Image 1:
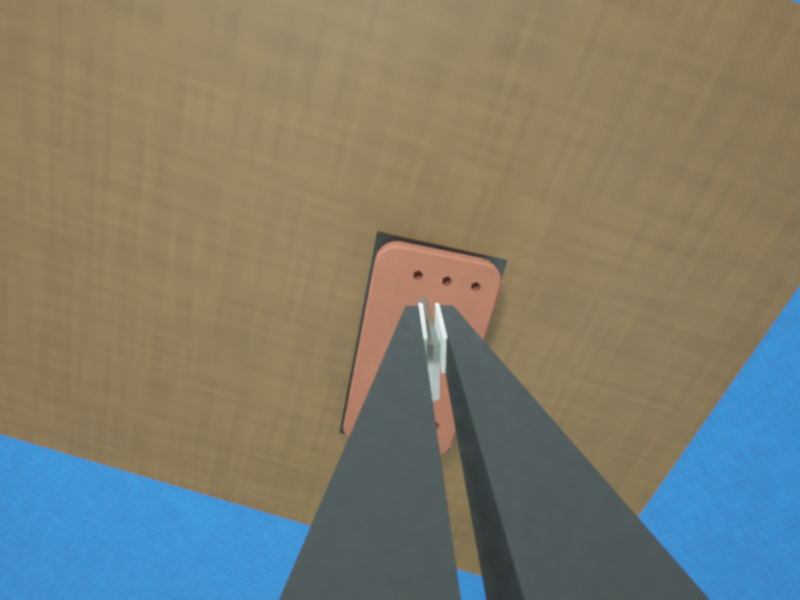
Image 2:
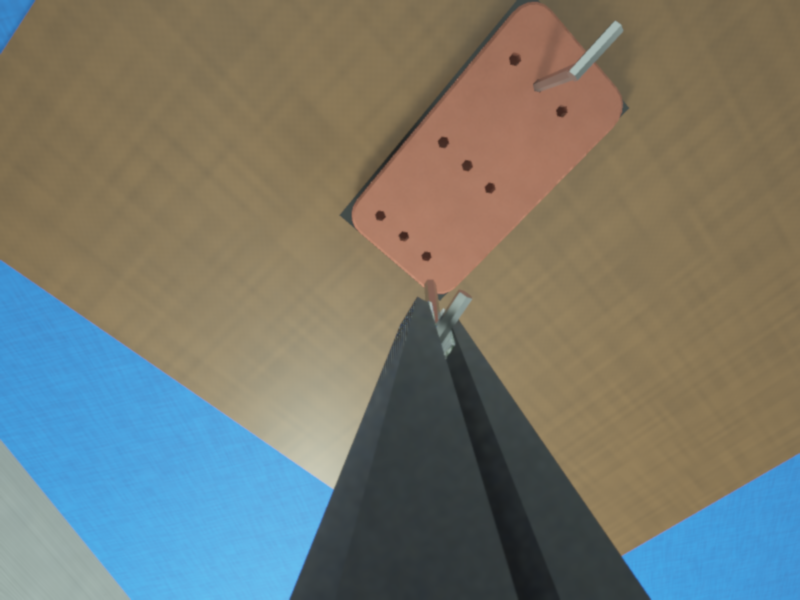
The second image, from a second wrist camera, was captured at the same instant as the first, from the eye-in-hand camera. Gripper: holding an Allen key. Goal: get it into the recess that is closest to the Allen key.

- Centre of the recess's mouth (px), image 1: x=418, y=275
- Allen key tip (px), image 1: x=422, y=300
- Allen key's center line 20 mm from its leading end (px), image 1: x=427, y=322
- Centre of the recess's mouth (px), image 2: x=426, y=256
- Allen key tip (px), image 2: x=430, y=283
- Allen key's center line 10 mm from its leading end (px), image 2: x=431, y=295
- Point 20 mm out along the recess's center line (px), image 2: x=430, y=271
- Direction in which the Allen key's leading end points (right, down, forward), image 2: [0.03, -0.39, 0.92]
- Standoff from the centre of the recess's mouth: 31.1 mm
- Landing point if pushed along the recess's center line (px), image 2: x=424, y=258
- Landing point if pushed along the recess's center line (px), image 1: x=418, y=272
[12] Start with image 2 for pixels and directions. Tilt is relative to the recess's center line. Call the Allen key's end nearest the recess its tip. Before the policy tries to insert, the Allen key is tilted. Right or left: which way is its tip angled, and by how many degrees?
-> Right, 2 degrees
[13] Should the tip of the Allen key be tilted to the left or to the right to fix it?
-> The tip should be tilted to the left.
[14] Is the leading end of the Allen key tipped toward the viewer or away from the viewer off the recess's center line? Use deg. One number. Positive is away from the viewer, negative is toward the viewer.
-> -1
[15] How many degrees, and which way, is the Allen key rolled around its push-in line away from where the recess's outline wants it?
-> 12° counterclockwise.
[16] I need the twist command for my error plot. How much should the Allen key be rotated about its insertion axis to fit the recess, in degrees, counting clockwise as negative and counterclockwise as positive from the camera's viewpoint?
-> -12°
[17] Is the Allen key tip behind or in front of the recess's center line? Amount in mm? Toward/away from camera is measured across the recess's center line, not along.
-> 0.7 mm behind
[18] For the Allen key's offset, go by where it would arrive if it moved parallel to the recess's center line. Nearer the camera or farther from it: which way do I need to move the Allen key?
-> Nearer the camera.
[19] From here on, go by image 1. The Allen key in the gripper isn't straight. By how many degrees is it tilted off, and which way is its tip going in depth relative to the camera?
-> 2°, tip away from the camera
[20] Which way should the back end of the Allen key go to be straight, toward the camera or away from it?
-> Away from the camera, by 2°.
